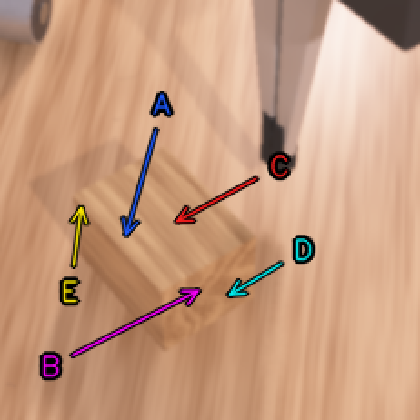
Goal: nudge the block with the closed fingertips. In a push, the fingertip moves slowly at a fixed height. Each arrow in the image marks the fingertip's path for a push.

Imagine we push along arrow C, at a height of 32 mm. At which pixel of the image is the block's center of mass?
(164, 247)

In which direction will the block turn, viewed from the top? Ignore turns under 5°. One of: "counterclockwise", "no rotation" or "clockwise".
no rotation
